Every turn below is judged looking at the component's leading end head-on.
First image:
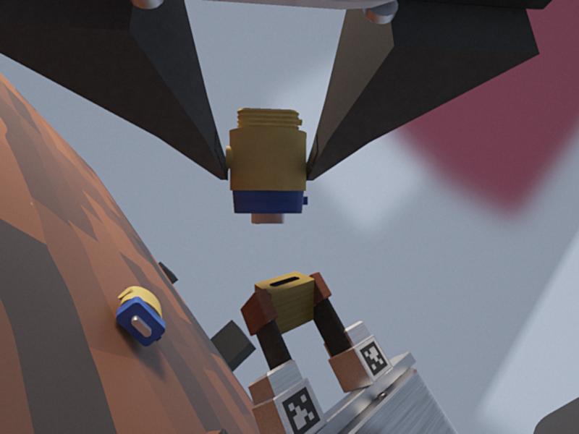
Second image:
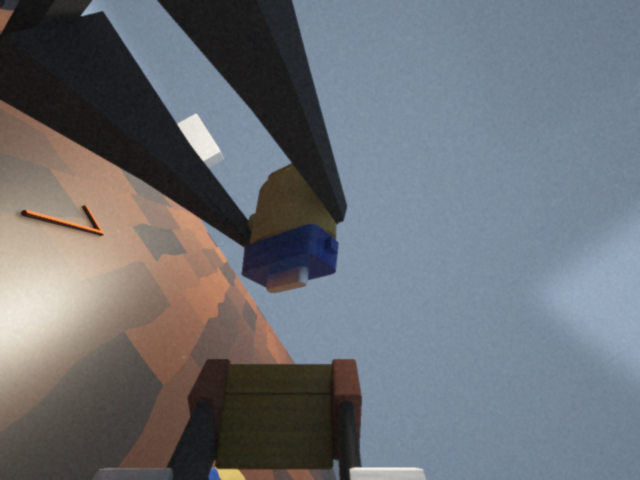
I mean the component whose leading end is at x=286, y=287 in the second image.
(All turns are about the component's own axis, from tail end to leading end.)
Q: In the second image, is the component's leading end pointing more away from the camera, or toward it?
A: toward

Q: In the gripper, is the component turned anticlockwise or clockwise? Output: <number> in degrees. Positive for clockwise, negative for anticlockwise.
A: 0

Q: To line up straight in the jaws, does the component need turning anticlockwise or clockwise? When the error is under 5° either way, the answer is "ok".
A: ok
